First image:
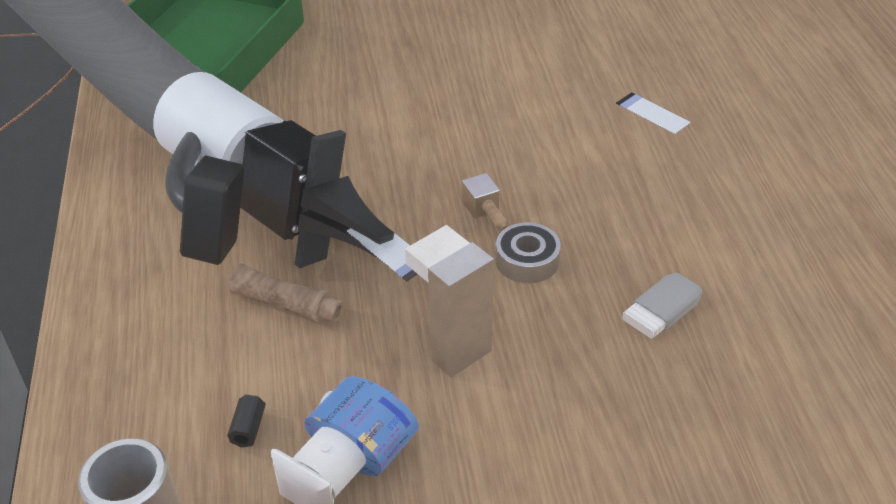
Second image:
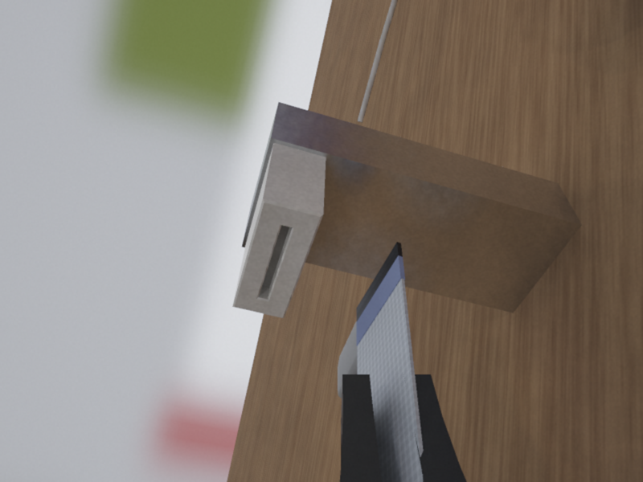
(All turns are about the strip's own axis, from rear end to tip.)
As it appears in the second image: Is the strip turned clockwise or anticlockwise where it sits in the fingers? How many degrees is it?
Clockwise, 21.3°

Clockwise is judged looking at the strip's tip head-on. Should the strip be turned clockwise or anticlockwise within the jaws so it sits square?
Clockwise
